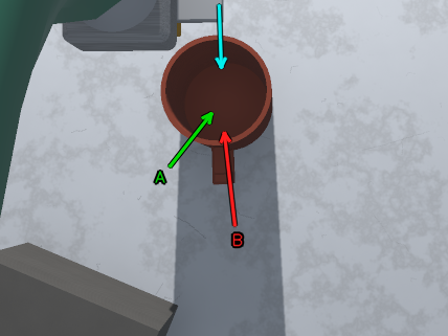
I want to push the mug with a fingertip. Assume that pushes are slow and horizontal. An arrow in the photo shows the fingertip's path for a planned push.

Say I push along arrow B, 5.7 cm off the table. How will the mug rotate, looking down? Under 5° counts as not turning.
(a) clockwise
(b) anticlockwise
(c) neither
c
